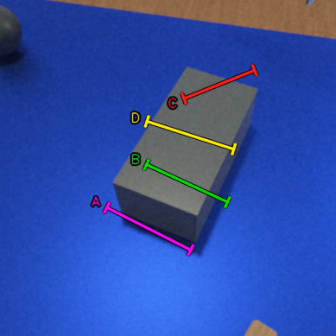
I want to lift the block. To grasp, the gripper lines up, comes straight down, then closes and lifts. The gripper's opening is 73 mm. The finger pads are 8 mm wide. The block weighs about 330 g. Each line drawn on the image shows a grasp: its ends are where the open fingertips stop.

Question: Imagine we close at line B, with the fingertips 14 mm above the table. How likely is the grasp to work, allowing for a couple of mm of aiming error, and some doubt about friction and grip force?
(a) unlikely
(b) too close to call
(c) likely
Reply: a
